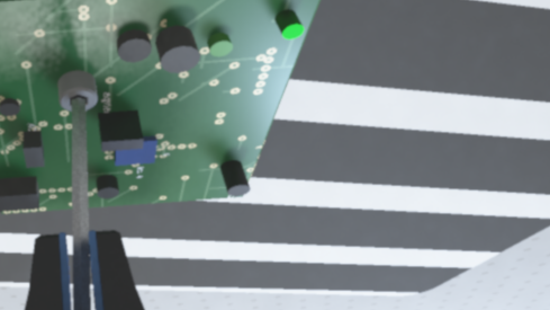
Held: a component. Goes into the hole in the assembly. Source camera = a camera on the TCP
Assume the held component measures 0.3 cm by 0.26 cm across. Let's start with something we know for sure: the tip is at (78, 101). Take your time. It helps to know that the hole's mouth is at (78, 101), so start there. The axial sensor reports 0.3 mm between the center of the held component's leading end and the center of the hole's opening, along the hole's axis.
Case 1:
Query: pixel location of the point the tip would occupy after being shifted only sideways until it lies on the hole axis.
(78, 102)
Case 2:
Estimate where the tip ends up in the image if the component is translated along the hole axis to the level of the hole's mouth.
(78, 100)
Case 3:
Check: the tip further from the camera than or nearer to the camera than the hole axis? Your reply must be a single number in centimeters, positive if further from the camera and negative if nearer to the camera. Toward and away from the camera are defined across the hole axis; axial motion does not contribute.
0.0
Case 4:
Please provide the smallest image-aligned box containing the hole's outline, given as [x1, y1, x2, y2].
[69, 95, 87, 107]
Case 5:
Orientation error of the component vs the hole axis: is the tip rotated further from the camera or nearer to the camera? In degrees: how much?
3.9° nearer
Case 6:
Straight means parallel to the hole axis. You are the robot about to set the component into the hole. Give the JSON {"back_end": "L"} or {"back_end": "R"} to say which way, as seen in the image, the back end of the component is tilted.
{"back_end": "L"}
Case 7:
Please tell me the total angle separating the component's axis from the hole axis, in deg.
5.6
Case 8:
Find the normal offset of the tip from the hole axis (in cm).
0.0
